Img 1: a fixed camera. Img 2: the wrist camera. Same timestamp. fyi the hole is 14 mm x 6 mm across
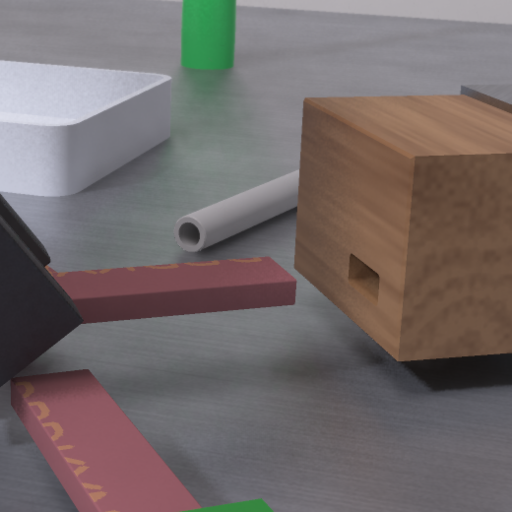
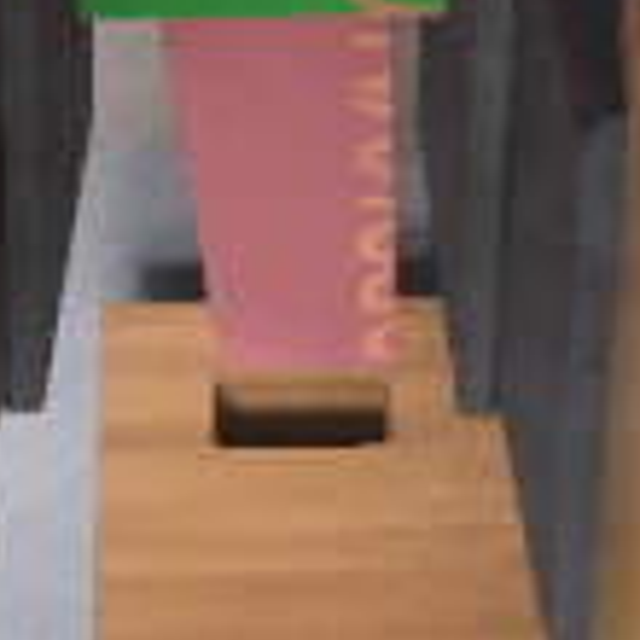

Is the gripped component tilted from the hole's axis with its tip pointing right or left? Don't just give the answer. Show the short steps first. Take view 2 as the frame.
Tip at (308, 338)
30 mm back along its center line: (290, 143)
If it were straight, that would be at (325, 141)
The difference has a component of 34.9 px left
At about 16.19 px/mm, that's 34.9 / 16.19 = 2.2 mm
Its rear end leans asin(2.2 / 30) = 4° that way, so its tip points right
Answer: right
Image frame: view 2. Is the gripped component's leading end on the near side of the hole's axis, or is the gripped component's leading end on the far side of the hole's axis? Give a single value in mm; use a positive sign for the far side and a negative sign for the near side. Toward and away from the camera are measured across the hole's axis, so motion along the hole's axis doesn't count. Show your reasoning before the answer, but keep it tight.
View 2: tip at (308, 338), hole at (301, 411)
View 1: tip at (281, 280), hole at (363, 279)
Let g be the gap along the axis, d the offset away from view 2's camera, and s the offset to the right in view 2
s ≈ 0.1 mm
In view 2 it looks 5.2 mm out along the axis: 0.37 g + 0.93 d = 5.2
In view 1 it looks 14.4 mm out along the axis: 0.92 g + 0.17 d + 0.34 s = 14.4
Solving: g = 15.7 mm, d = -0.7 mm
Answer: -0.7
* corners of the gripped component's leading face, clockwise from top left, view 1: (268, 255), (296, 279), (294, 305), (266, 280)
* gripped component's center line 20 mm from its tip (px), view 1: (174, 289)
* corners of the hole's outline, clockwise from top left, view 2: (211, 377), (389, 373), (393, 445), (212, 449)
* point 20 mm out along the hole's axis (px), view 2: (310, 304)
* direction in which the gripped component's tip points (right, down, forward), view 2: [0.05, 0.52, 0.85]
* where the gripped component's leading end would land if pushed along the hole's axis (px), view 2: (301, 419)
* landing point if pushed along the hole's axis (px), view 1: (363, 275)
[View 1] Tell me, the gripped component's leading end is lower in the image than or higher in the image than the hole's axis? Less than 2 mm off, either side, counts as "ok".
ok
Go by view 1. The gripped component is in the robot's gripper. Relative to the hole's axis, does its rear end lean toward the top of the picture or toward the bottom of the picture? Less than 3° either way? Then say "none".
none
